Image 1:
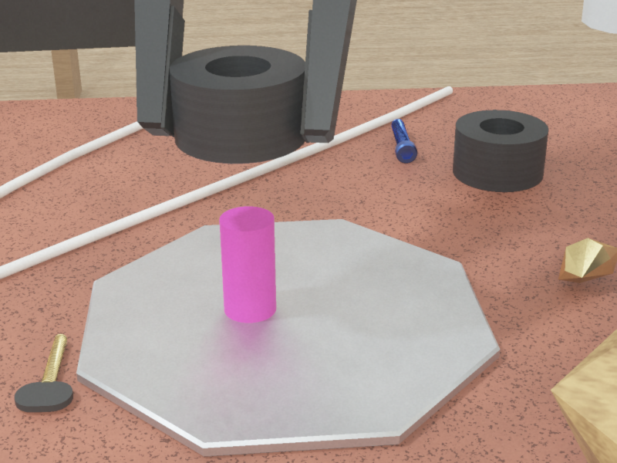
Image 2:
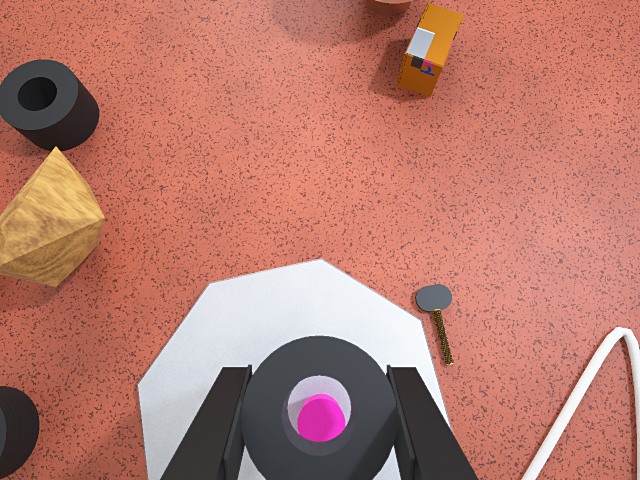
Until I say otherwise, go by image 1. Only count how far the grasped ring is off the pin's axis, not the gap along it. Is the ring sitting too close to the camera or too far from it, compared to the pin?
Too close

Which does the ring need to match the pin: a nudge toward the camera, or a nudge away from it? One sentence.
It needs a nudge away from the camera.

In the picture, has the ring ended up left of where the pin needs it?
Yes

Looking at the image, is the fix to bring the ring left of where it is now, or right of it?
The fix is to bring it right.

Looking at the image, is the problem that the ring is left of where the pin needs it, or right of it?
It's left of it.
